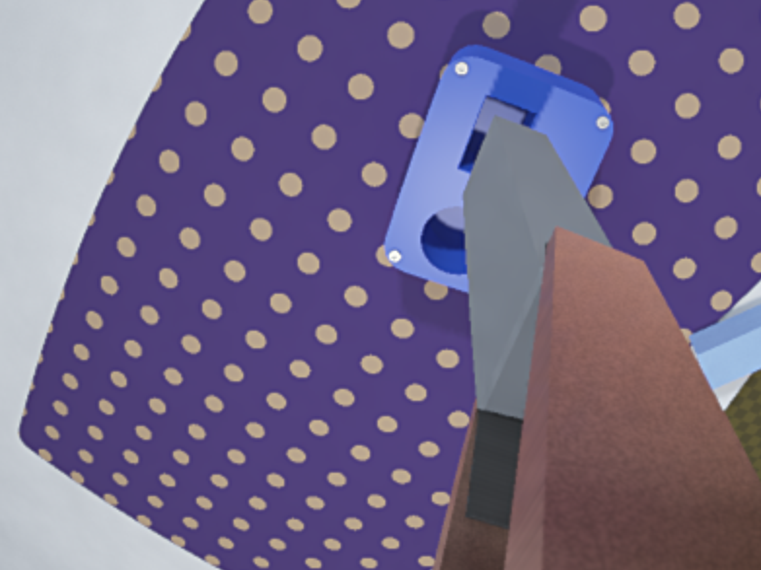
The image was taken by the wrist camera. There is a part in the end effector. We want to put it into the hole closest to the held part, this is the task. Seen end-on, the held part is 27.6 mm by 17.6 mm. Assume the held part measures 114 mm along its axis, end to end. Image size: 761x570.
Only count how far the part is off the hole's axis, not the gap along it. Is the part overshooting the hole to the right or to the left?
right
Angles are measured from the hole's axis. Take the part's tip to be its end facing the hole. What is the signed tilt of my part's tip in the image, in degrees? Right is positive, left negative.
-4.5°
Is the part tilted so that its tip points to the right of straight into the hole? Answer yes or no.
no
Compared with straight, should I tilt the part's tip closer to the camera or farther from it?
Closer to the camera.
